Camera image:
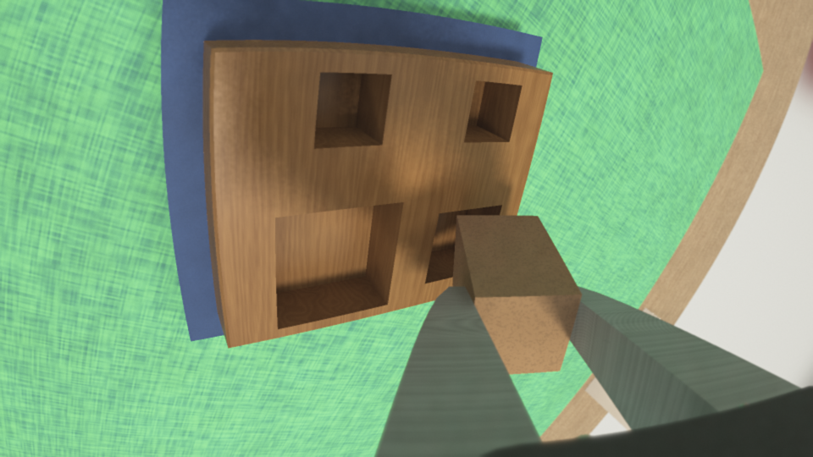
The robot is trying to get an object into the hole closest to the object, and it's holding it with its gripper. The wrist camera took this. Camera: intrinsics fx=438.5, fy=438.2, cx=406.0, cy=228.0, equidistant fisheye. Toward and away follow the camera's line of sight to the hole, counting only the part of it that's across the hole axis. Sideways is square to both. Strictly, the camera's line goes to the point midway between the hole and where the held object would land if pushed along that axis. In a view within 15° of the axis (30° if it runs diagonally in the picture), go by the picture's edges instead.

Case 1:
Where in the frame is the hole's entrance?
x=464, y=244

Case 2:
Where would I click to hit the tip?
x=494, y=251

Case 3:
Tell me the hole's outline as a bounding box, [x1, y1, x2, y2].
[424, 204, 502, 283]

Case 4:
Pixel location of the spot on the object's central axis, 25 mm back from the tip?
x=503, y=279

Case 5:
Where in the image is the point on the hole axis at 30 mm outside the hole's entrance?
x=500, y=275

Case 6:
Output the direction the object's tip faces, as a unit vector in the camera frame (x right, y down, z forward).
[0.00, -0.47, 0.88]

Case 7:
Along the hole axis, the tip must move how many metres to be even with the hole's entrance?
0.016 m

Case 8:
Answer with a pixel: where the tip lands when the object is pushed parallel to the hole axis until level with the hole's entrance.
x=474, y=235

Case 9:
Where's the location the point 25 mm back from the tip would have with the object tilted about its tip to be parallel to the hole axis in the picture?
x=527, y=278

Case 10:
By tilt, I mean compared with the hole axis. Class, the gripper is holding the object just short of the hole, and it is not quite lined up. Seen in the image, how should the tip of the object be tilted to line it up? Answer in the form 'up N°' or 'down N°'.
down 17°

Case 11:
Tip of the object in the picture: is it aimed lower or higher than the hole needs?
higher

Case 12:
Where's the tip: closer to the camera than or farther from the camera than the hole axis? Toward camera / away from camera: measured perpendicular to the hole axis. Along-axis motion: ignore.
farther

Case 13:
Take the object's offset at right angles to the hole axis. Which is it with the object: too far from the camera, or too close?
Too far from the camera, 2 mm.

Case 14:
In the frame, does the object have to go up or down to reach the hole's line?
It has to go down in the frame.

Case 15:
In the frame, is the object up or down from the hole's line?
It's up from the line in the frame.

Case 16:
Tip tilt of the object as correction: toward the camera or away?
As correction, the tip should be tilted 25° toward the camera.

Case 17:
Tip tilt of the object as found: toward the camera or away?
As found, the tip is tilted 25° away from the camera.

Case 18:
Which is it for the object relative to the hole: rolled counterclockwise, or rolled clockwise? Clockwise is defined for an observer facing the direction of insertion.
counterclockwise

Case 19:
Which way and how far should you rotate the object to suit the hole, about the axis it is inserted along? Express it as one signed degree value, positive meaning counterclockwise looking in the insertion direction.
-8°
